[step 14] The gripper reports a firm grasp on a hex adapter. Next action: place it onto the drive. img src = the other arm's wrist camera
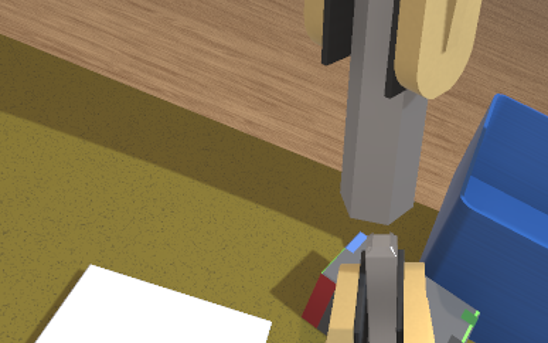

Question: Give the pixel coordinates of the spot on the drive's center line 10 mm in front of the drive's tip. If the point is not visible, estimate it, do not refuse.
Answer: (379, 199)

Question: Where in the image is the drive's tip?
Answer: (381, 240)

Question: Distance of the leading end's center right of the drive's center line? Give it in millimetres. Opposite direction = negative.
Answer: -1

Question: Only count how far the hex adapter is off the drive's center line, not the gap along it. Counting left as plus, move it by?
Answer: -1 mm

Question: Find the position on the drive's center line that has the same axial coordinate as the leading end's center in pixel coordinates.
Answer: (379, 181)

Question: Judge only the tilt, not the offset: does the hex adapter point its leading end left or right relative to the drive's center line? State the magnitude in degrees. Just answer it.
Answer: 7° left

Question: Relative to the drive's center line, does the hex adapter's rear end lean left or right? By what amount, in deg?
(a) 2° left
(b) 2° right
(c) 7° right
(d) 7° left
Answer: c

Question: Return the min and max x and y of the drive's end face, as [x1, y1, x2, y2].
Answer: [367, 231, 394, 249]

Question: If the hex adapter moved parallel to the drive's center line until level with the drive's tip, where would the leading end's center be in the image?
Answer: (378, 261)

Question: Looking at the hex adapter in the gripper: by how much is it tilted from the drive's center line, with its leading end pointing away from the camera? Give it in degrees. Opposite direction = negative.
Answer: 4

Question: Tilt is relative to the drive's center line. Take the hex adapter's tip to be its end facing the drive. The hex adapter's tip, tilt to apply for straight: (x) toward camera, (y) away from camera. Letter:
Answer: x

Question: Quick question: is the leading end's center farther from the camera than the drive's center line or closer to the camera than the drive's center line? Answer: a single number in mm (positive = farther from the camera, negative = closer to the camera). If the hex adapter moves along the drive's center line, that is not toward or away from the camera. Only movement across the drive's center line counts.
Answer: -6

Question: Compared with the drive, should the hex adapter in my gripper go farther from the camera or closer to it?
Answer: It should go farther from the camera.

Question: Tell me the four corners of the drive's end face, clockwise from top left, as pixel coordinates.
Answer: (369, 232), (394, 231), (393, 249), (367, 249)

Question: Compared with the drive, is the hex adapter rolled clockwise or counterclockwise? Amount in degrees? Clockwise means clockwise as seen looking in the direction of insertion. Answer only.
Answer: 10° clockwise

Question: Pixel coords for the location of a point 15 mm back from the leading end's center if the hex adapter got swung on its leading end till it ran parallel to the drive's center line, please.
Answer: (373, 130)
